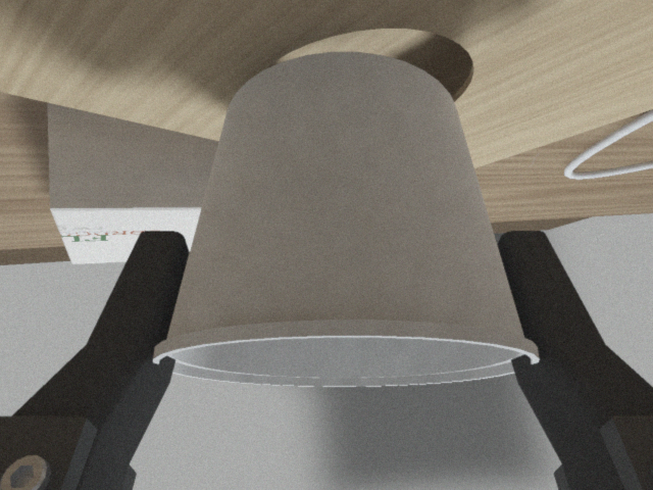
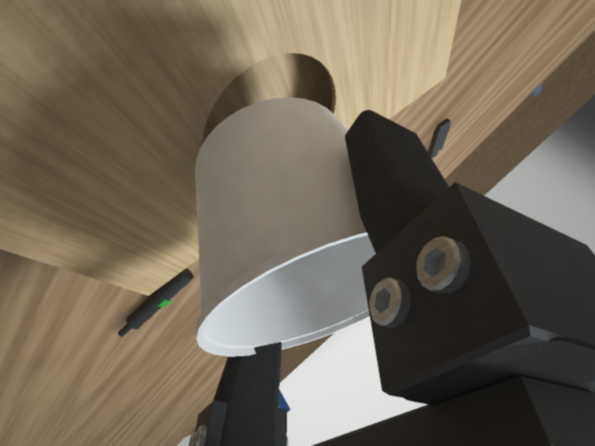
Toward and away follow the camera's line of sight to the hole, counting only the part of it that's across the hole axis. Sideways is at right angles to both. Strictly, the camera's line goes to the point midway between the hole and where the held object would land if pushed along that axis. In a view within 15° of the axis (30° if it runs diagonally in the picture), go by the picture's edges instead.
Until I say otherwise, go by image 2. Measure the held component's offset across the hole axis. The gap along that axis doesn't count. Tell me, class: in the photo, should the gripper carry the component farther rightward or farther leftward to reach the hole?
It should carry it farther rightward.
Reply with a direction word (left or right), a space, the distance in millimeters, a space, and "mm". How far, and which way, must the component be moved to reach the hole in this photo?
right 8 mm
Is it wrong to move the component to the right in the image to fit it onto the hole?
No
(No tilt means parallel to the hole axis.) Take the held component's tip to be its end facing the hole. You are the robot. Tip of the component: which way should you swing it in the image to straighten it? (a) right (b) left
b
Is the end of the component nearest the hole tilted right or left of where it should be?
right
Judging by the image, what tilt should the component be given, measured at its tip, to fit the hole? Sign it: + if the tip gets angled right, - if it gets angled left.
-13°
